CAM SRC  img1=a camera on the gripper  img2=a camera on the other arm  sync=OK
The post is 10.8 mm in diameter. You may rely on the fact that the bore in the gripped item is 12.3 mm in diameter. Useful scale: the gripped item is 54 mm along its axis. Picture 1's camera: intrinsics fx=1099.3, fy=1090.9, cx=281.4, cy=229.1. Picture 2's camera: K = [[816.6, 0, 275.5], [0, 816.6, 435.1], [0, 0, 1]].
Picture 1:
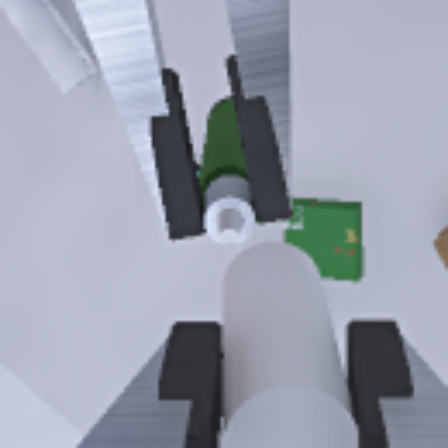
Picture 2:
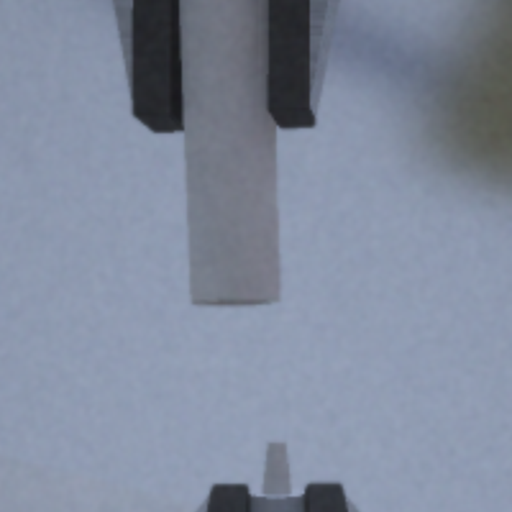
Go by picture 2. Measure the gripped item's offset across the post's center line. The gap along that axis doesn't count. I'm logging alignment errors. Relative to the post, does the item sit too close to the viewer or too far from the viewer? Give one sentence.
It sits too far from the viewer.
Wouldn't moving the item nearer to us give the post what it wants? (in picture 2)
Yes
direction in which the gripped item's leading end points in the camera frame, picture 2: [0.03, 1.00, 0.09]
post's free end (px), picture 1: (229, 236)
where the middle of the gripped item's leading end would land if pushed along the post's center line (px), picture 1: (269, 239)
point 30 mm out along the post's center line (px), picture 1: (225, 297)
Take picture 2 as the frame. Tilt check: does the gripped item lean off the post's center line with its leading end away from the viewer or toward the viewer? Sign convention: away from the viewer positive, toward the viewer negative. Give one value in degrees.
1
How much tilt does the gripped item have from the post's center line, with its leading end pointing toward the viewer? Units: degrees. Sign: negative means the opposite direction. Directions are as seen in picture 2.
-1
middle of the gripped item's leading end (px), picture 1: (272, 287)
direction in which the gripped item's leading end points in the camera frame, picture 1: [-0.05, -0.30, 0.95]
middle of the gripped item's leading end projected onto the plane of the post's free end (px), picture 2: (237, 441)
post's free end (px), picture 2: (276, 441)
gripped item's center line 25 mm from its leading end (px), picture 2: (231, 158)
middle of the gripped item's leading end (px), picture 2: (235, 303)
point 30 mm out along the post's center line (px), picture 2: (275, 270)
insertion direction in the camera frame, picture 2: [0.01, 1.00, 0.08]
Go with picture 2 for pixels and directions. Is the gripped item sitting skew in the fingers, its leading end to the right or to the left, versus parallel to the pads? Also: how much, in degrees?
3 deg right
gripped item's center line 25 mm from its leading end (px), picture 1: (279, 349)
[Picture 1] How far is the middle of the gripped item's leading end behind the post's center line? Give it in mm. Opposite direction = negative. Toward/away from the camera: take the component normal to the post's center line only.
0
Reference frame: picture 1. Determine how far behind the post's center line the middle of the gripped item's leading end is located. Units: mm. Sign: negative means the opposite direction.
0
